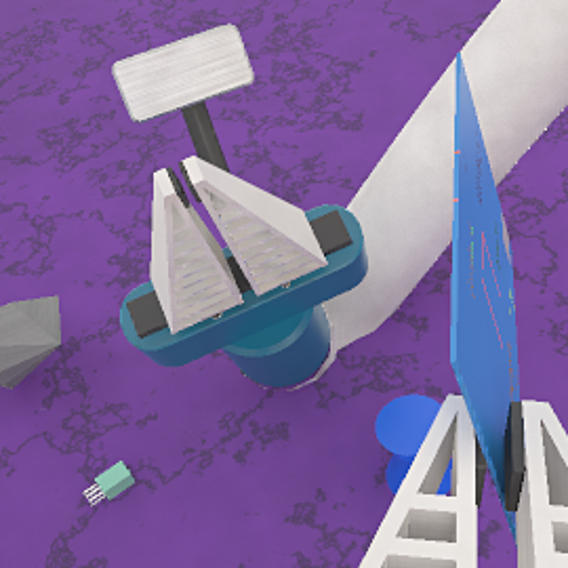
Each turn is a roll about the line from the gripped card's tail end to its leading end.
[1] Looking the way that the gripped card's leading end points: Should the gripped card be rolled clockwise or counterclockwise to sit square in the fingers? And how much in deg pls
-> clockwise, 18°
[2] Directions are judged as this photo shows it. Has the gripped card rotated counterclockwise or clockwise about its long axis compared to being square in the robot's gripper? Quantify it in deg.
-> counterclockwise, 18°
